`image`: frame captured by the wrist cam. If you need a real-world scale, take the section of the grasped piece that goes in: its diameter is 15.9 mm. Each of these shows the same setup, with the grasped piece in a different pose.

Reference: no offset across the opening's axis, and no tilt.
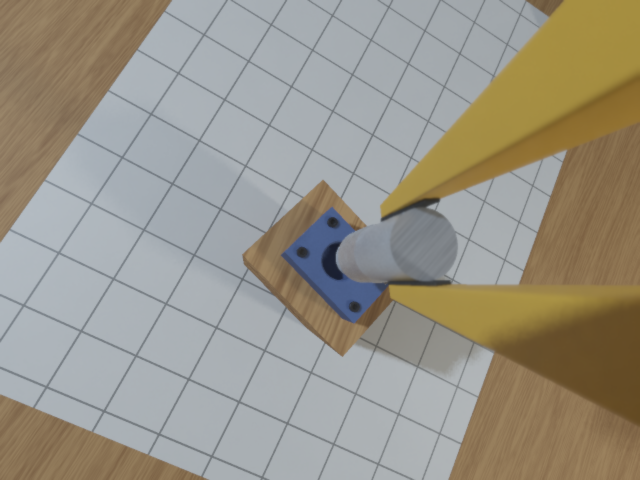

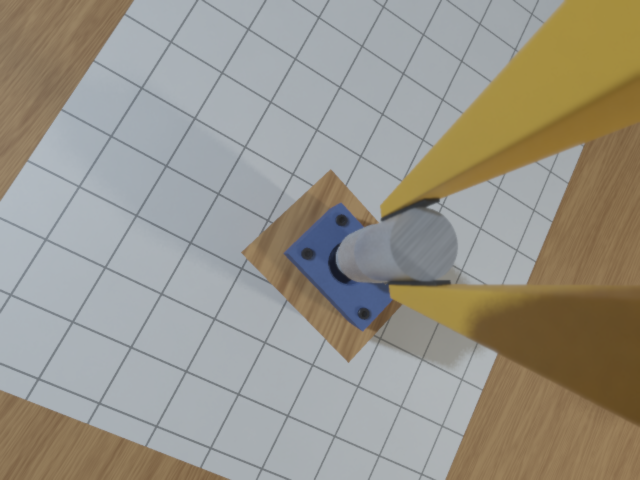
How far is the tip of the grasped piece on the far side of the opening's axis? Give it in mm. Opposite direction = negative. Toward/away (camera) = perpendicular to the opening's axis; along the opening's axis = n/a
+0.2
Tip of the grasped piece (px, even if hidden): (353, 258)
